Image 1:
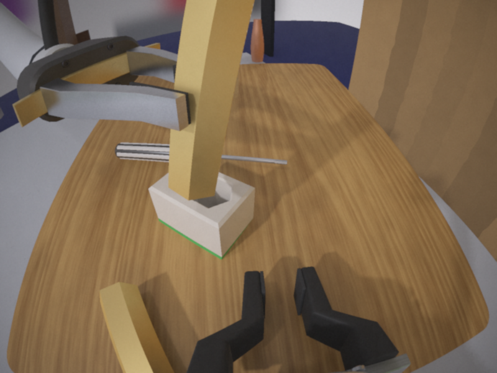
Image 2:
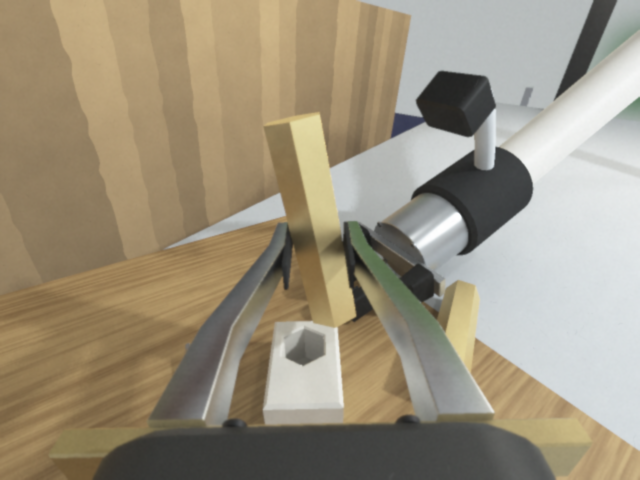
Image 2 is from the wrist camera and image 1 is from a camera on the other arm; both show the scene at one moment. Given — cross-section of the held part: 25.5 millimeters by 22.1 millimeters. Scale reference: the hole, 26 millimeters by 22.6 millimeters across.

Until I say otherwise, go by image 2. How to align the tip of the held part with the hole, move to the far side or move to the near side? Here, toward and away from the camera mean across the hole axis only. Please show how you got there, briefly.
Image 2: tip at [334, 311], hole at [303, 344]
Image 1: tip at [193, 183], hole at [211, 190]
Let g be the gap along the axis, d the offset away from image 2's camera, and s the offset to the right in image 2
s ≈ 16.8 mm
In image 2 it looks 15.2 mm out along the axis: 0.66 g + 0.75 d - 0.05 s = 15.2
In image 1 it looks 4.3 mm out along the axis: 0.73 g - 0.45 d - 0.52 s = 4.3
Solving: g = 20.1 mm, d = 3.7 mm
=> Near side

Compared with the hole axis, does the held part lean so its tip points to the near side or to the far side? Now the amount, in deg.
Near side, 6°

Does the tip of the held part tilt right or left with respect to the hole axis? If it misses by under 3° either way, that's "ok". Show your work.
Tip at [334, 311]
50 mm back along its center line: [315, 225]
If it were straight, that would be at [335, 228]
The difference has a component of 19.4 px left
At about 2.21 px/mm, that's 19.4 / 2.21 = 8.8 mm
Its rear end leans asin(8.8 / 50) = 10° that way, so its tip points right
=> Right
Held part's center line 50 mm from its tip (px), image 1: [207, 80]
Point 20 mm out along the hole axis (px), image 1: [209, 163]
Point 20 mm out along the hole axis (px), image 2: [301, 317]
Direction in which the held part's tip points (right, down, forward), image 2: [0.19, 0.89, 0.42]
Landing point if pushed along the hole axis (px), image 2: [333, 338]
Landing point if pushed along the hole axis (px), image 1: [198, 211]

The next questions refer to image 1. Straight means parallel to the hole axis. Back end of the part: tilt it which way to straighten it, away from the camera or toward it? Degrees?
Toward the camera, 3°
